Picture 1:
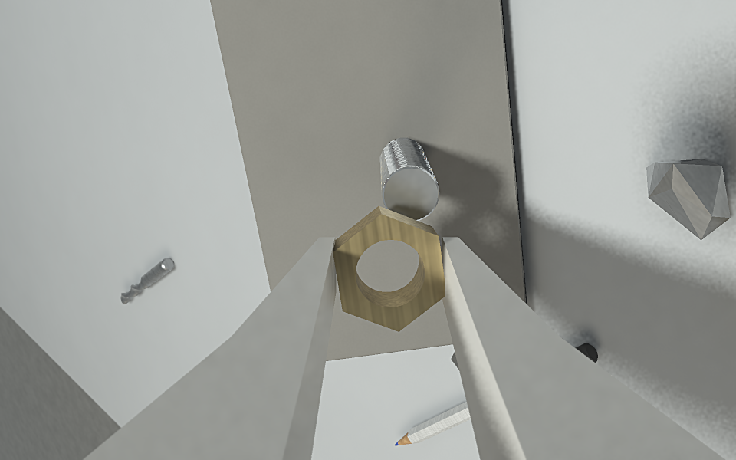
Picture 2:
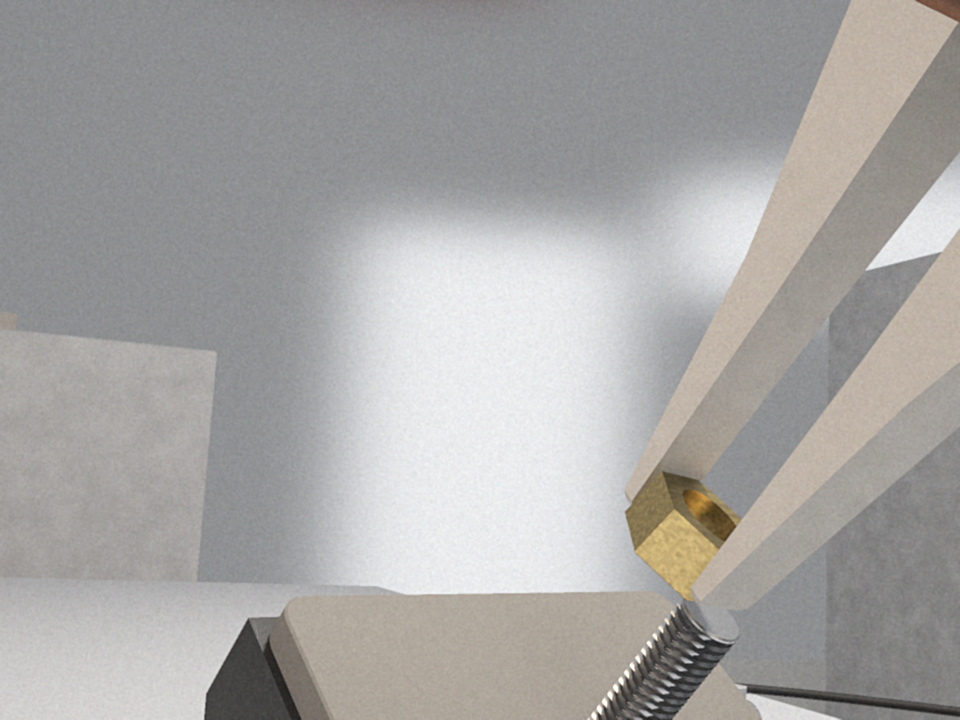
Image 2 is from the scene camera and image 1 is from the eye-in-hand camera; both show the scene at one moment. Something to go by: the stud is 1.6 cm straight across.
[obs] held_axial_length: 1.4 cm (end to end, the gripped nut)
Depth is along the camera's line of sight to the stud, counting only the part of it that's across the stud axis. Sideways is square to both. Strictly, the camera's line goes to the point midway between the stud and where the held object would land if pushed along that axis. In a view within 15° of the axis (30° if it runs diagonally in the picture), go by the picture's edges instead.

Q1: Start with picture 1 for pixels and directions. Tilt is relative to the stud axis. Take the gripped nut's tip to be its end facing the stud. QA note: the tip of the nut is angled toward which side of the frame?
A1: Left
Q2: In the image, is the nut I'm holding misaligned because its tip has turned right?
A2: No
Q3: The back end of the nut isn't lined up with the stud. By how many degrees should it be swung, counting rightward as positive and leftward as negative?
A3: -3°
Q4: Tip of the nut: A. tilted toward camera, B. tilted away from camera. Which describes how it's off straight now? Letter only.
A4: B
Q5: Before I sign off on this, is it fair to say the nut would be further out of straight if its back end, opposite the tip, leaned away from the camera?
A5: No
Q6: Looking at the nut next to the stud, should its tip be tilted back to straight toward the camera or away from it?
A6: Its tip should be tilted back toward the camera.
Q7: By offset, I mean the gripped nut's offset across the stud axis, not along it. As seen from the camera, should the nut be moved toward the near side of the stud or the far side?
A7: near
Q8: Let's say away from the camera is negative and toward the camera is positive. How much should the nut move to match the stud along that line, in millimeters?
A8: +14 mm
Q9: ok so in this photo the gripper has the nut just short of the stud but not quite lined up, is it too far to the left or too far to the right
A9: too far to the left
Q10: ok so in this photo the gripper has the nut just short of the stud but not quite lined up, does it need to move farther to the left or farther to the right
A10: farther to the right
